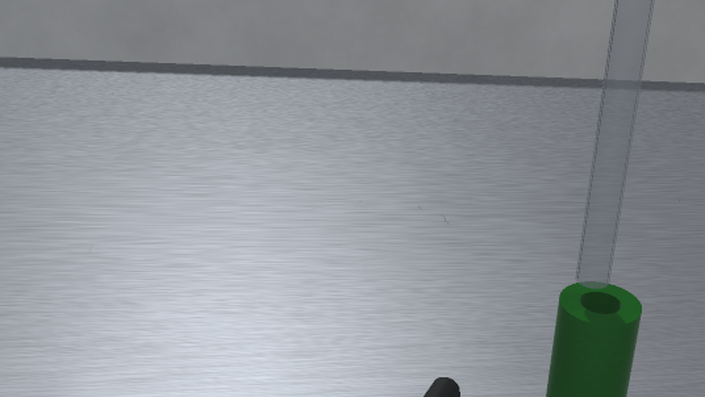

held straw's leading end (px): (592, 279)
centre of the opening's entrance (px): (600, 302)
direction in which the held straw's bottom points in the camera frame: [-0.10, 0.93, 0.37]
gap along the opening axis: 3.5 mm
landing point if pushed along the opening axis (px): (589, 300)
